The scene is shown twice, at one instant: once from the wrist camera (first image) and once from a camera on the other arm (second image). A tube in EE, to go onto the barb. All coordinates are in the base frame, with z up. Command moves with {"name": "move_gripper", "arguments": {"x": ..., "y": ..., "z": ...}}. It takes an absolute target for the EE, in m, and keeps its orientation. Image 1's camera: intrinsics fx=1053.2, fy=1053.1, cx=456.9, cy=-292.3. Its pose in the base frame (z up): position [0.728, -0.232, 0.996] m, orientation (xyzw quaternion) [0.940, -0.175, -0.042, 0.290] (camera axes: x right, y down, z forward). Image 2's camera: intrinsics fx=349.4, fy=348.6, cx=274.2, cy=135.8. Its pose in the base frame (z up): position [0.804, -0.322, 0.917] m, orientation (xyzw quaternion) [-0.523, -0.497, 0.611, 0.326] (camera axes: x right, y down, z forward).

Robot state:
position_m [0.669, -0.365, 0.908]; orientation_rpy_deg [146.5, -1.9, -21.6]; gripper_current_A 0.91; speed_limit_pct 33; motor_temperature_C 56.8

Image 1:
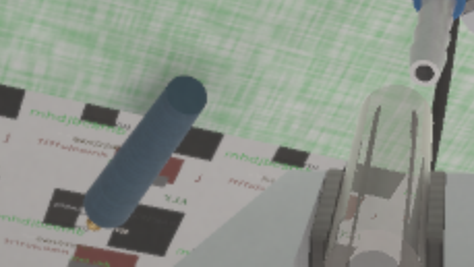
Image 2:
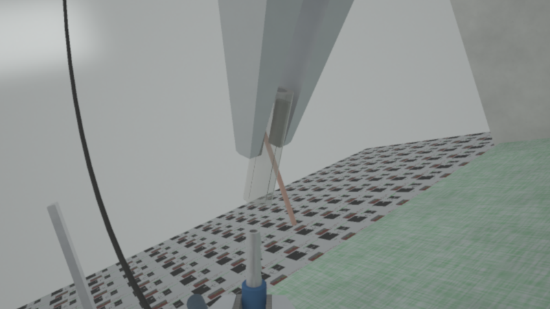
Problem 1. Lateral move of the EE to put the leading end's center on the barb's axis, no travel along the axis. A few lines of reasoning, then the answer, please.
Now at [0.669, -0.365, 0.908]
Move by [0.003, -0.001, 0.000]
x: 0.669 + 0.003 = 0.672
y: -0.365 - 0.001 = -0.366
z: 0.908 + 0.000 = 0.908
Answer: {"name": "move_gripper", "arguments": {"x": 0.672, "y": -0.366, "z": 0.908}}
